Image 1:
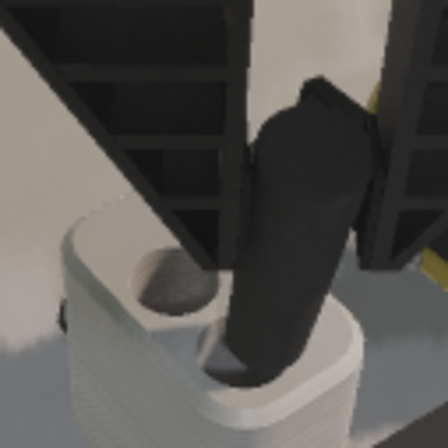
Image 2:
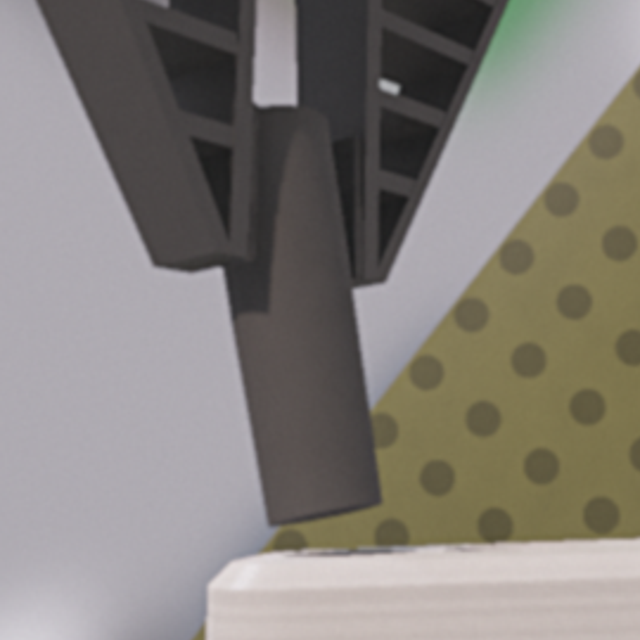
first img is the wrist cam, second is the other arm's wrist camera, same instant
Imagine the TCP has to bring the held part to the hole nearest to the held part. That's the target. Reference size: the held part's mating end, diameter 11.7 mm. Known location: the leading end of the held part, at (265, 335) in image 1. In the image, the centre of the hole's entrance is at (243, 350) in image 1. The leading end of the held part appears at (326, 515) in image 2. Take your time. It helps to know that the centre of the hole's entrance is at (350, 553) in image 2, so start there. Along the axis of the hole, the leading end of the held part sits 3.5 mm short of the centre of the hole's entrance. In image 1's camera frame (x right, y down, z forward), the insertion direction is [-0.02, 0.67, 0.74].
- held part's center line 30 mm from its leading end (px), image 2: (276, 202)
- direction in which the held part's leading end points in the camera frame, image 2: [0.20, 0.94, -0.27]
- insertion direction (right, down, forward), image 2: [0.03, 0.97, -0.23]
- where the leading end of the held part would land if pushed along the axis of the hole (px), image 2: (326, 555)
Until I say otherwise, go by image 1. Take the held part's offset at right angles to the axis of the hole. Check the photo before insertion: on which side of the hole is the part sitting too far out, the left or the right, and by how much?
The right, 2.7 mm
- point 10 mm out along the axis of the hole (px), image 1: (247, 298)
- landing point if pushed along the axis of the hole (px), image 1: (264, 352)
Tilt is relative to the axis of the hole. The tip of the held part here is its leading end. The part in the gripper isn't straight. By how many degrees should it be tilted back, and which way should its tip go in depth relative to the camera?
9°, tip toward the camera
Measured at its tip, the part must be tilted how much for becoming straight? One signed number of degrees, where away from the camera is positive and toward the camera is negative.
-9°
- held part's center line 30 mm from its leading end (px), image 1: (303, 195)
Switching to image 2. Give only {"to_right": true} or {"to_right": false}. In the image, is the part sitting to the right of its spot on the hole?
{"to_right": false}
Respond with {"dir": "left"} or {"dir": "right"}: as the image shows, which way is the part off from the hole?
{"dir": "left"}
